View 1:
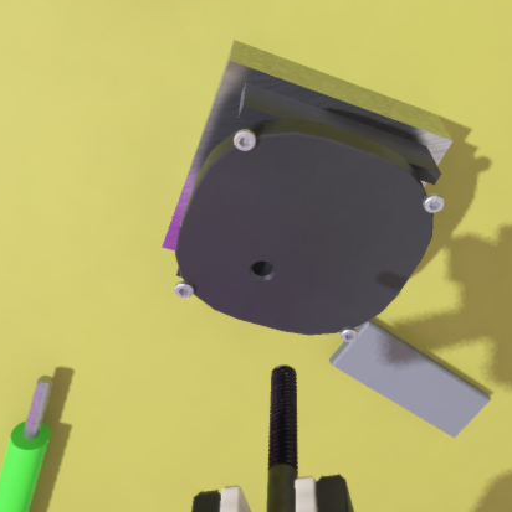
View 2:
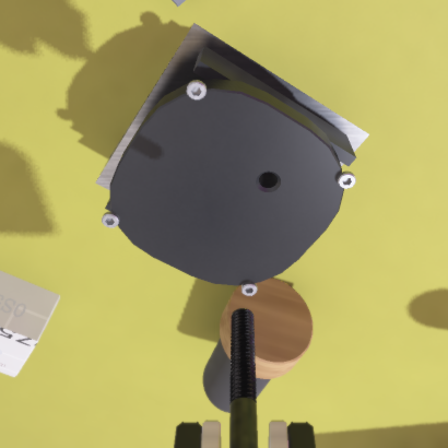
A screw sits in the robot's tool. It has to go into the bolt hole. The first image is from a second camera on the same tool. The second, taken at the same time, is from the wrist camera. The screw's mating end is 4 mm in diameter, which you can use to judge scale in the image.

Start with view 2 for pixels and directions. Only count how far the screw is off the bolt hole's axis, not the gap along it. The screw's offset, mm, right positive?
-6.0 mm

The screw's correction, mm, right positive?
6.0 mm

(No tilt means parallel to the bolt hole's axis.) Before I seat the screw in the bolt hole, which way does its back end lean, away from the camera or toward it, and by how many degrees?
Away from the camera, by 3 degrees.

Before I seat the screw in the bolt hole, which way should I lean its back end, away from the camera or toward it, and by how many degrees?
Toward the camera, by 3 degrees.

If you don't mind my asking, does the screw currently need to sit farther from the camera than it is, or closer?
closer

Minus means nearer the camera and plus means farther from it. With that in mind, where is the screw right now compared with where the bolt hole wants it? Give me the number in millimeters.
+6.7 mm
